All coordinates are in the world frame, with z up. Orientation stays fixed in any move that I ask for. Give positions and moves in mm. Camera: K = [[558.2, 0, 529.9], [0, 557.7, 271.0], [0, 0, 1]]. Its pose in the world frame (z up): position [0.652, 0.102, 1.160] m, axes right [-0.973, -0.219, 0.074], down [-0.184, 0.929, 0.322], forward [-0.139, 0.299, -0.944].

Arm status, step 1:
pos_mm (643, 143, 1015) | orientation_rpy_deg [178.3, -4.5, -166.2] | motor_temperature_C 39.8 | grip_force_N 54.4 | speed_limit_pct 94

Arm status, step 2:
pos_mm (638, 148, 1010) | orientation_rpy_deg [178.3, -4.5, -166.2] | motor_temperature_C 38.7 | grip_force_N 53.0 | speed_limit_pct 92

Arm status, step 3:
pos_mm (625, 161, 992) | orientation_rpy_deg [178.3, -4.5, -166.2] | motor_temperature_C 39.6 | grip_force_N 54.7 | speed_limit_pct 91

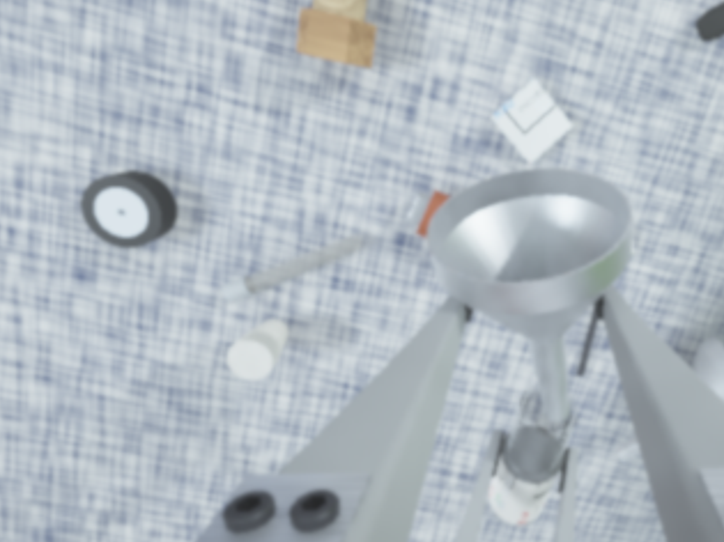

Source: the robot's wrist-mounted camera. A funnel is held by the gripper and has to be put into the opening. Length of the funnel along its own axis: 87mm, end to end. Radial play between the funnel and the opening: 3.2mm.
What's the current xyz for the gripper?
(625, 161, 992)
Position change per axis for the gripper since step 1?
(-18, 18, -23)
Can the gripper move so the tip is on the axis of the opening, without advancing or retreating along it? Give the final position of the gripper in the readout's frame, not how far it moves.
(627, 159, 988)
